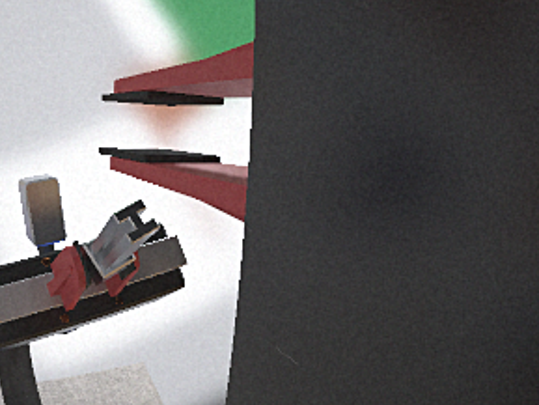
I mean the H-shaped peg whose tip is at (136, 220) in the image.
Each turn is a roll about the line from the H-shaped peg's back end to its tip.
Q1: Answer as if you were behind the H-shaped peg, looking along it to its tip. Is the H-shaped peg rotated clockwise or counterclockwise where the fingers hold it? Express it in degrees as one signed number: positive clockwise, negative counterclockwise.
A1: 14

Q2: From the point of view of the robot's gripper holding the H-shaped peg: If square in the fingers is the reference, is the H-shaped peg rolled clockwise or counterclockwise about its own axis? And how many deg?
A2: clockwise, 14°

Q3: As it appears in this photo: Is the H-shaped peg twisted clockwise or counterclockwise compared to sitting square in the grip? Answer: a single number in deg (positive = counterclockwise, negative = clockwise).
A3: 14
